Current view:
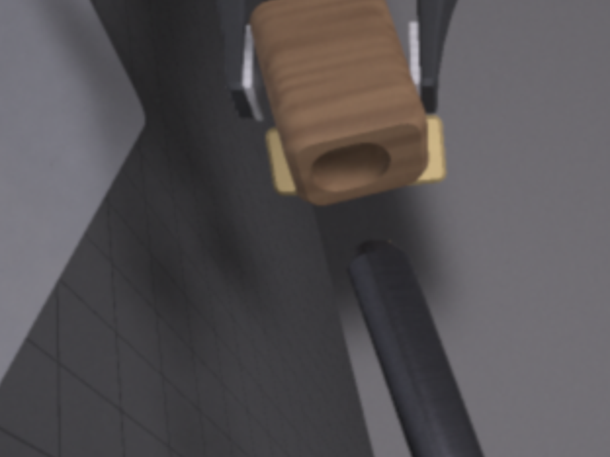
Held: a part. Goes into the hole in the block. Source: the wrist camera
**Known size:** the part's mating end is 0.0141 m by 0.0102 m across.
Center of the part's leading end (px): (373, 248)
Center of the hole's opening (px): (350, 167)
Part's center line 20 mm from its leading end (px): (403, 331)
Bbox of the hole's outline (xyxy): [310, 142, 390, 190]
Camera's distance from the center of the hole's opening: 15.6 cm
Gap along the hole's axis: 19 mm
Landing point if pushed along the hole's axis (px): (351, 176)
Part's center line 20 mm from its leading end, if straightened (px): (398, 331)
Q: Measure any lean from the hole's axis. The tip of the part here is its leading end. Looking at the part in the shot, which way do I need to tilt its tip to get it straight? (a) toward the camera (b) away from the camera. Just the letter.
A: b
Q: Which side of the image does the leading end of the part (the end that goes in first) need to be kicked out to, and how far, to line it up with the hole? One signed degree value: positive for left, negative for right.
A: -3°
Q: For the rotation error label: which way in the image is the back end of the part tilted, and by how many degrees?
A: Right, 3°
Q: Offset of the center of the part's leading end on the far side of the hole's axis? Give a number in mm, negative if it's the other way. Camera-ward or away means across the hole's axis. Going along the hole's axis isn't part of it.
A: 3
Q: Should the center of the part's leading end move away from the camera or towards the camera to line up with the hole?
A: Towards
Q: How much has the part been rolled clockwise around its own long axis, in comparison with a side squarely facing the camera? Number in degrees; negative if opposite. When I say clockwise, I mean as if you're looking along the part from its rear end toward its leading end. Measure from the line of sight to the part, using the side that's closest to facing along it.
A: 34
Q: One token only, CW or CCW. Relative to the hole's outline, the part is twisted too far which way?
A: CW
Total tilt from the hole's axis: 4°
